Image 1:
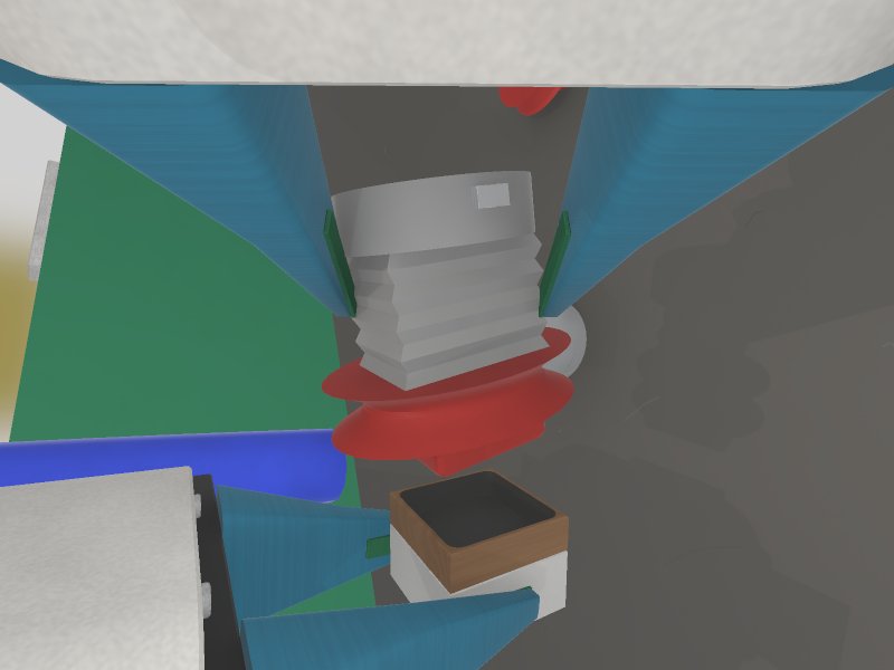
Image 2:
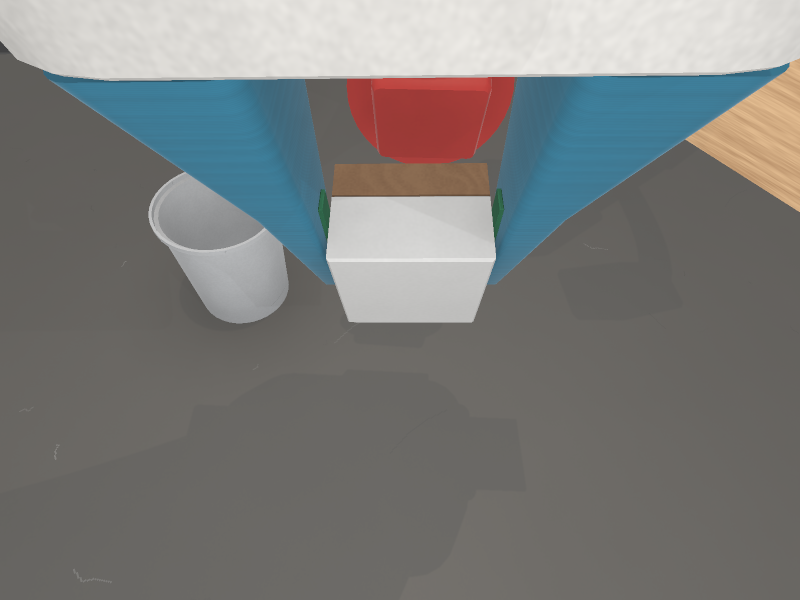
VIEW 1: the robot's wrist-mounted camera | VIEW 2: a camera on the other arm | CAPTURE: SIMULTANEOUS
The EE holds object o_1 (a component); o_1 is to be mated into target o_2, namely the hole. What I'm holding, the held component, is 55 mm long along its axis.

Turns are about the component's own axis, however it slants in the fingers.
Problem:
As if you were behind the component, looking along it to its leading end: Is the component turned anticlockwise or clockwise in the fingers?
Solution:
anticlockwise
